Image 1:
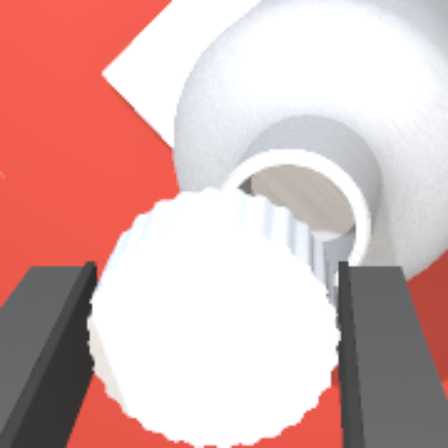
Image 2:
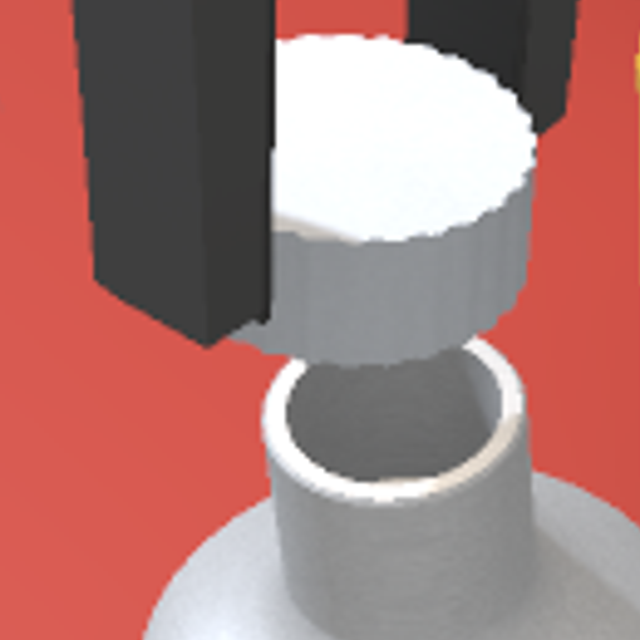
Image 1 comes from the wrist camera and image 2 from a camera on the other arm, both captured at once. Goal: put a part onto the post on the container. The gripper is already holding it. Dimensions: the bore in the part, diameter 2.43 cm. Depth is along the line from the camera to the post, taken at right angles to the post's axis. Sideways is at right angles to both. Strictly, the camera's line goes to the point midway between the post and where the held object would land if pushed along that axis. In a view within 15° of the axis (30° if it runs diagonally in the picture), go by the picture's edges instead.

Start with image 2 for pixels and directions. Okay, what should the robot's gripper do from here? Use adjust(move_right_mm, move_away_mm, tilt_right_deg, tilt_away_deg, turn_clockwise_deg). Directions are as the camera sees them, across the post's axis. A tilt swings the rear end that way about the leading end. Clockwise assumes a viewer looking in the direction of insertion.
adjust(2.6, 4.7, -7, -6, 0)
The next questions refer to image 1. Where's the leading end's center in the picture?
(221, 297)
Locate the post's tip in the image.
(290, 227)
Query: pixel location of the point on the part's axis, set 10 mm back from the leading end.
(214, 334)
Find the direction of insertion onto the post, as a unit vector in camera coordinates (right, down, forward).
[0.15, -0.42, 0.90]
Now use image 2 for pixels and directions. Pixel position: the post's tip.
(394, 407)
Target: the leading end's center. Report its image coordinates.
(346, 256)
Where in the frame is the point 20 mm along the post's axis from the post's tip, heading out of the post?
(376, 234)
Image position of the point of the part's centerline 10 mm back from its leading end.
(350, 154)
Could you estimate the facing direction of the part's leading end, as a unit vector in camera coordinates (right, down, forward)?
[-0.09, 0.73, 0.67]
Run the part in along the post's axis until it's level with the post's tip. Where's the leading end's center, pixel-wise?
(368, 448)
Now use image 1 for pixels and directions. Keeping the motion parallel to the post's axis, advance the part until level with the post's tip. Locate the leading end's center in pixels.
(255, 235)
